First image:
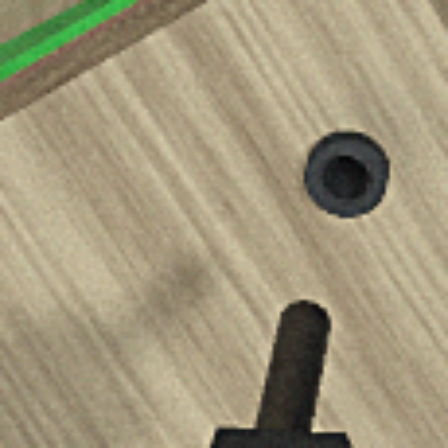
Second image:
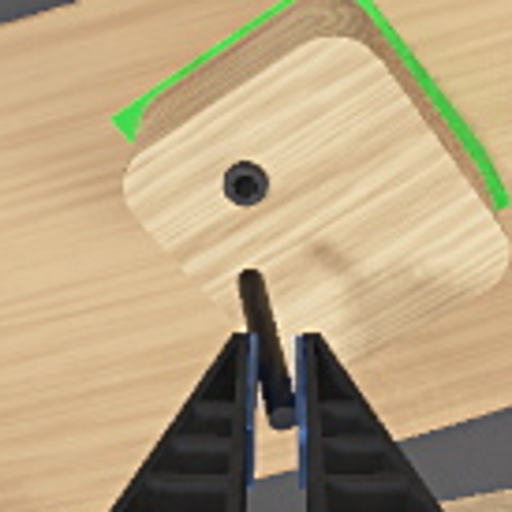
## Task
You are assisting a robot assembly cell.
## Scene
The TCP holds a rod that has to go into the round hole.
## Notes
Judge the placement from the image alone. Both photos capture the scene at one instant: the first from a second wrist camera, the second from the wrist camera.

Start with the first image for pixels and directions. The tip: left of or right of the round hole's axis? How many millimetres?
left, 0.3 mm
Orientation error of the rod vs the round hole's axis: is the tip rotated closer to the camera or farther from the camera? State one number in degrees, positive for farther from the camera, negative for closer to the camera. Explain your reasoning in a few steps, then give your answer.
If it were straight, the rod would be seen about 27° from end-on
It's seen about 36° from end-on
Its back end leans 36 - 27 = 9° farther from the camera, so its tip points closer to the camera
Final answer: -9
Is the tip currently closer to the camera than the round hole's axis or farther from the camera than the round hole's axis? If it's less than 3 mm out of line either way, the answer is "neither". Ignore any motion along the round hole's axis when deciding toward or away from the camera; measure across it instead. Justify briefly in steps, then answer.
The first image: tip at (305, 322), round hole at (345, 179)
The second image: tip at (250, 279), round hole at (245, 188)
Let g be the gap along the axis, d the offset away from the first image's camera, and s the offset to the right in the first image
s ≈ -0.3 mm
In the first image it looks 15.1 mm out along the axis: 0.39 g + 0.92 d = 15.1
In the second image it looks 17.7 mm out along the axis: 0.5 g + 0.09 d - 0.86 s = 17.7
Solving: g = 34.6 mm, d = 1.8 mm
Final answer: neither
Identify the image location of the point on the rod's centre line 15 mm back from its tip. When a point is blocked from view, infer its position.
(286, 415)
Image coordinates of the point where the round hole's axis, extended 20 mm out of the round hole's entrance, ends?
(327, 248)
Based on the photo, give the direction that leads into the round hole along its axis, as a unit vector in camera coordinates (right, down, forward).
[0.13, -0.26, 0.96]
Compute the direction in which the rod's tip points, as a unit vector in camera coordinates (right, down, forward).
[0.14, -0.41, 0.90]
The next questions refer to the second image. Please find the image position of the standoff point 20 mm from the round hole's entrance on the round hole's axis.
(242, 236)
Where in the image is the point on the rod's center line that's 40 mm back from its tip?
(284, 419)
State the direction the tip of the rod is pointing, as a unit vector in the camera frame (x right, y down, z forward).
[-0.16, -0.39, 0.91]
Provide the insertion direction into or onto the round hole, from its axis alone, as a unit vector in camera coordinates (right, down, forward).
[0.00, -0.40, 0.92]
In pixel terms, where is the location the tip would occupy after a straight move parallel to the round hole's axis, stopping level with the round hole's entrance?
(253, 190)
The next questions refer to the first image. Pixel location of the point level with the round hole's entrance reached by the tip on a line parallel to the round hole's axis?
(339, 193)
